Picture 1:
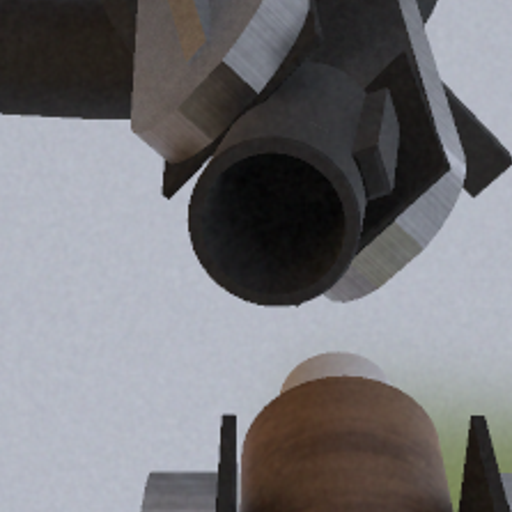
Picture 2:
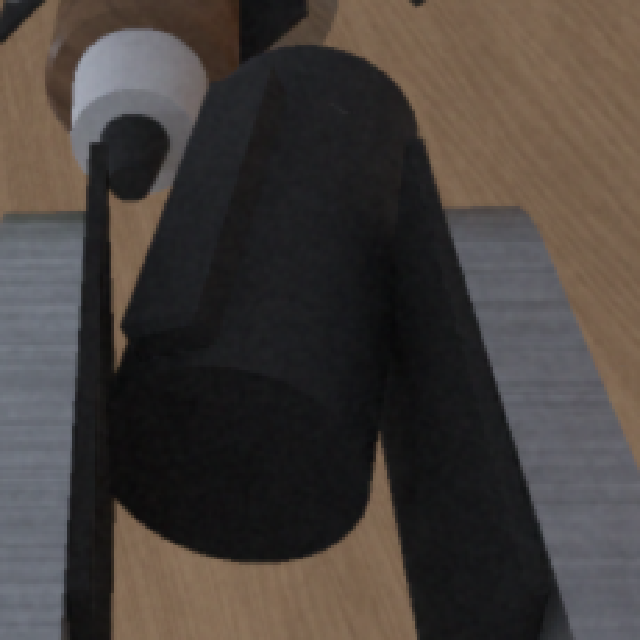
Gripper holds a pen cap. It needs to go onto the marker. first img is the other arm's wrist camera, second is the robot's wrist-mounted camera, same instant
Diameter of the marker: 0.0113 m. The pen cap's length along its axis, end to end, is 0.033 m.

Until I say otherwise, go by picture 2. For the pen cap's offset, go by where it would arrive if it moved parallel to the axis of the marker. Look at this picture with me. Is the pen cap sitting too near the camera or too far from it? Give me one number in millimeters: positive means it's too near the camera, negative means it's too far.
+5.9 mm
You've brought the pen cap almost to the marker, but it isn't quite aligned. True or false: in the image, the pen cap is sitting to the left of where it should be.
False
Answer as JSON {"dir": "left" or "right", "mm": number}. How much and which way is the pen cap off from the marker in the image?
{"dir": "right", "mm": 13.5}
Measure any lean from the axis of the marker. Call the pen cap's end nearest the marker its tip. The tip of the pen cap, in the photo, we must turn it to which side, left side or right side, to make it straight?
left
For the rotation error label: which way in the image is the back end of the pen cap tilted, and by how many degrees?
Left, 10°
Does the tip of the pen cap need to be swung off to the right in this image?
No.
